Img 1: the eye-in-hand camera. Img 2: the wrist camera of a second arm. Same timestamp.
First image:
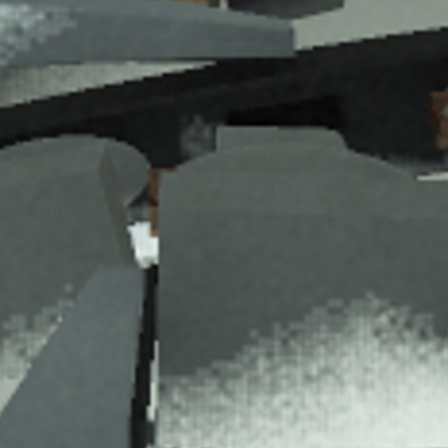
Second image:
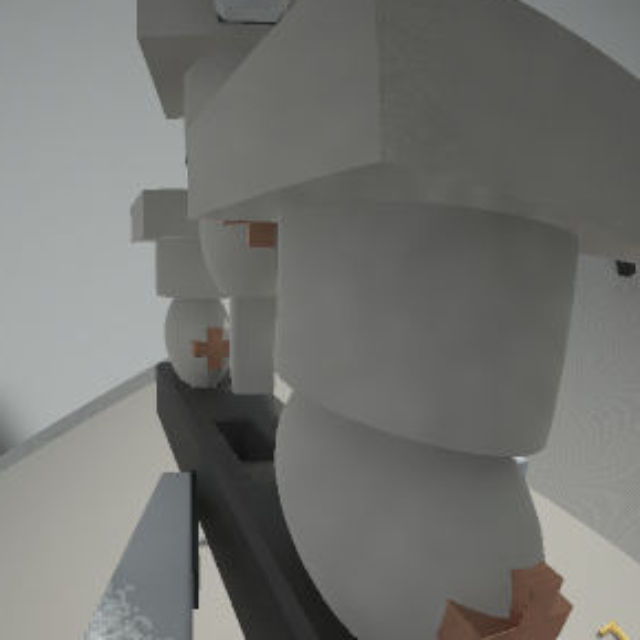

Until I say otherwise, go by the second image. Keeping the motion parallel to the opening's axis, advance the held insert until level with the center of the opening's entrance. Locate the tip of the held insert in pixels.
(247, 442)

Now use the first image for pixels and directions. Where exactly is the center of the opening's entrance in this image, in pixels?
(287, 122)

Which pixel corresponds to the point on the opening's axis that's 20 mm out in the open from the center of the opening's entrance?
(294, 150)

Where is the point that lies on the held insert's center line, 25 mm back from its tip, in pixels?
(290, 185)

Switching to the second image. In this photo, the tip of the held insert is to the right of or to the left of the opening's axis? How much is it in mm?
0.6 mm right

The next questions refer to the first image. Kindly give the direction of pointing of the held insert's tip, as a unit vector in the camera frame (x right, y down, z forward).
[-0.02, -0.49, 0.87]

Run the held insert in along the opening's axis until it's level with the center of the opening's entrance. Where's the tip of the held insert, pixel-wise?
(271, 122)

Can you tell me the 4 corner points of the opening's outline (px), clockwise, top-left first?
(225, 114), (343, 94), (348, 130), (232, 149)

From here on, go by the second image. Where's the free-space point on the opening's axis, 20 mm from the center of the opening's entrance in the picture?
(247, 359)

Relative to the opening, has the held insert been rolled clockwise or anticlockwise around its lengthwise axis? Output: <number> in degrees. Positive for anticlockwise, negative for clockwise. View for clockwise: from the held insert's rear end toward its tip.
-13.3

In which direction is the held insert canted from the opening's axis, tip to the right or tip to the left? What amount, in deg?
0.7° right

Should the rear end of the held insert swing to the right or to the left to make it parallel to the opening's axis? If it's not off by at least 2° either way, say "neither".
neither

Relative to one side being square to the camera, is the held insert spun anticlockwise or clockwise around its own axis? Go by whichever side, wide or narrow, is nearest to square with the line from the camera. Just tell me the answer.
anticlockwise

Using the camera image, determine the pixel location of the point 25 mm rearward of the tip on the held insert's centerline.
(250, 273)

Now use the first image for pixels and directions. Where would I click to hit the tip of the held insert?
(276, 144)

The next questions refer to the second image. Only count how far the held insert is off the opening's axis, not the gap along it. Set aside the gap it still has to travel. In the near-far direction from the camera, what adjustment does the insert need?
Move it farther from the camera.

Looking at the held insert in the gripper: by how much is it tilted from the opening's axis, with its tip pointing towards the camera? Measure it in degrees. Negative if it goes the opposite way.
2.1

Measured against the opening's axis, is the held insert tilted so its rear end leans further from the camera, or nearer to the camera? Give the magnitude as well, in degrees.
2.1° further

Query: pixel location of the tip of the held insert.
(249, 379)

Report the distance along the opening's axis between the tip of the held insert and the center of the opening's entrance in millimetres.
15.8 mm

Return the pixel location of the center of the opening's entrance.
(245, 436)

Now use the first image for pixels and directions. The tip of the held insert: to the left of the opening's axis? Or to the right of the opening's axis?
left
